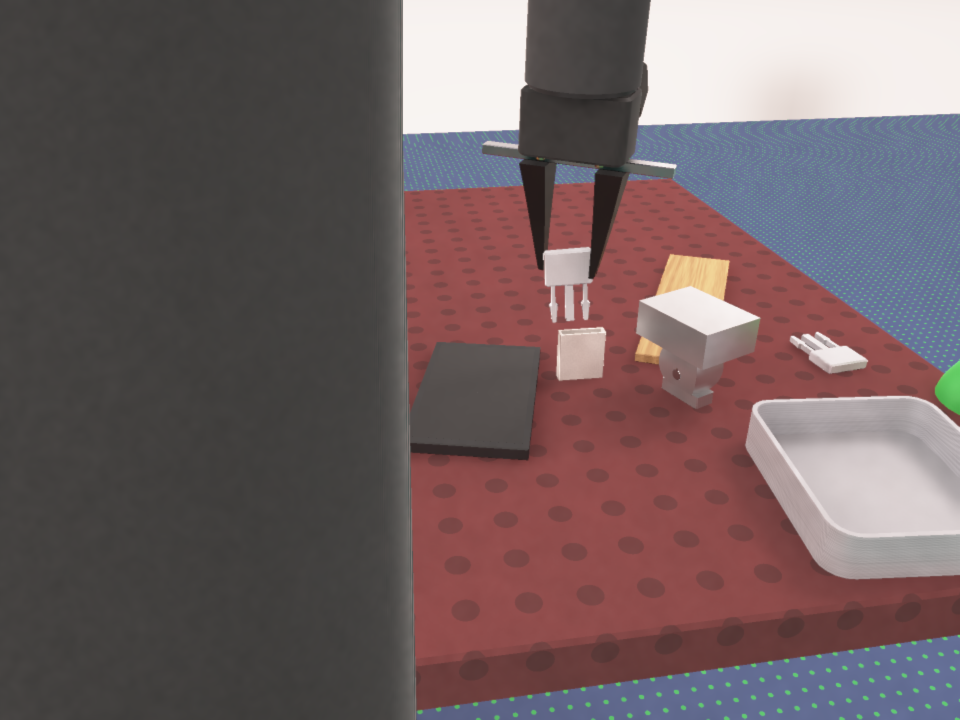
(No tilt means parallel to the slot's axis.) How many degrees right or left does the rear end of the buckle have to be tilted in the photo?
5° right.
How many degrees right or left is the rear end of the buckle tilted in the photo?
5° left.
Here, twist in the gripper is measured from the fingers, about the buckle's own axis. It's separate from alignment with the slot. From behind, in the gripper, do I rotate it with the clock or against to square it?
with
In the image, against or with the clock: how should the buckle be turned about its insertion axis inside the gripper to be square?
with the clock
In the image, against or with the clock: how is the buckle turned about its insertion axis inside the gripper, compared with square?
against the clock
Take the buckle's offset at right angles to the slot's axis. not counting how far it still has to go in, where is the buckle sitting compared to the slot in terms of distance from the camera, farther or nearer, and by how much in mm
farther, 9 mm
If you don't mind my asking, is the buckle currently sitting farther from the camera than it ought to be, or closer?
farther
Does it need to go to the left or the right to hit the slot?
right
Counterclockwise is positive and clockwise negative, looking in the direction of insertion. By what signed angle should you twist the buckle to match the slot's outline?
+7°
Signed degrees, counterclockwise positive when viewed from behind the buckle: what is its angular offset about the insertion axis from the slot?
-7
